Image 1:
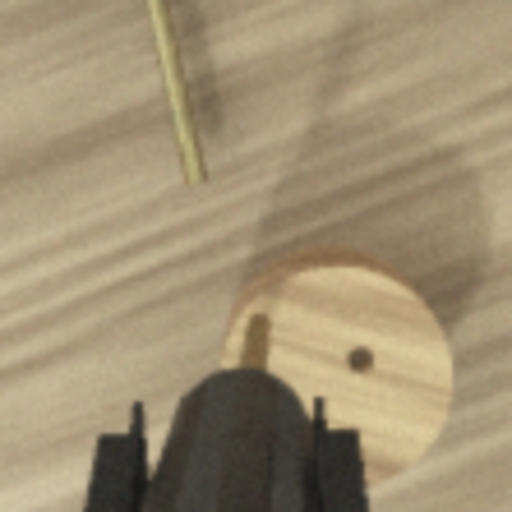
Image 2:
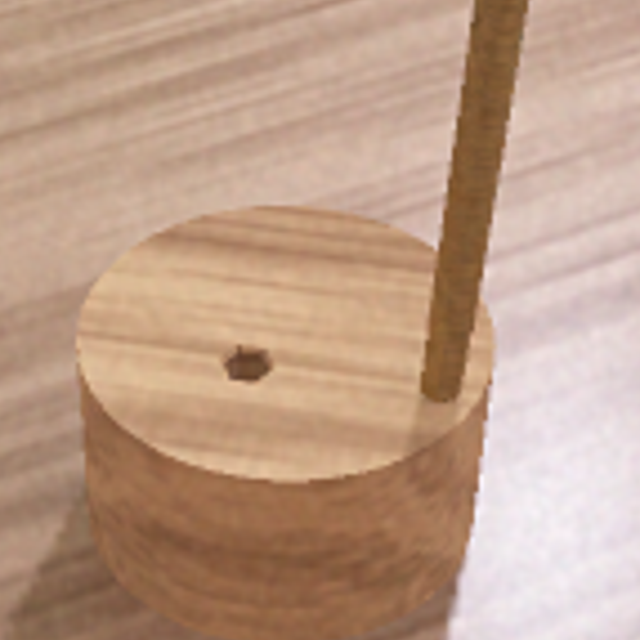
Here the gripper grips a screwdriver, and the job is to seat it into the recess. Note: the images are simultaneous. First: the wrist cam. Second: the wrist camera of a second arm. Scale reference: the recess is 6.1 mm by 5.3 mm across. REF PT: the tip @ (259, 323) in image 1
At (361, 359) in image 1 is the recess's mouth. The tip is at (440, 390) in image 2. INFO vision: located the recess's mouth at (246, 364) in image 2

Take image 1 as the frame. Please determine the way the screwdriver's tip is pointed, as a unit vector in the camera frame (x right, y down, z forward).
[0.05, -0.17, 0.98]
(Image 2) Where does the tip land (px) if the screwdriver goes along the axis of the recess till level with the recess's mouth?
(439, 398)
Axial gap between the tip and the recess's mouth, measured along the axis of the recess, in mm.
1.2 mm
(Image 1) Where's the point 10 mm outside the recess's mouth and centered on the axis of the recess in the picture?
(365, 371)
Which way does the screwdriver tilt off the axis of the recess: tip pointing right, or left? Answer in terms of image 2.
Left
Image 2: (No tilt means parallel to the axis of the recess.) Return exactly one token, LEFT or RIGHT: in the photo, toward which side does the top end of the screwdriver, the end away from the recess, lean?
RIGHT
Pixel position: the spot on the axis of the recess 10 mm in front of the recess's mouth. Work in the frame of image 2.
(247, 298)
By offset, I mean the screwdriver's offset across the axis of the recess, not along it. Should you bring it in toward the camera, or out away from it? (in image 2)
Out away from it
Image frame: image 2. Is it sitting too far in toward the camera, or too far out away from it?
Too far in toward the camera
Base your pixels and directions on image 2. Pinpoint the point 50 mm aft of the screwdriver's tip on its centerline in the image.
(499, 16)
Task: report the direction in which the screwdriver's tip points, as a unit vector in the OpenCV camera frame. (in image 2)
[-0.05, 0.62, 0.78]
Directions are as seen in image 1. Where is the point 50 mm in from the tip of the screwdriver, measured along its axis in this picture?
(250, 382)
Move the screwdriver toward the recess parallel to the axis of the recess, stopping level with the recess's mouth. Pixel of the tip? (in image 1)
(259, 322)
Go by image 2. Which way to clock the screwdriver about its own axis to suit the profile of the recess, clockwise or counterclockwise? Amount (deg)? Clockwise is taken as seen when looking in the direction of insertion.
Can't tell exactly from this view: somewhere between 33 deg clockwise and 3 deg counterclockwise. A closer look or another angle would help.
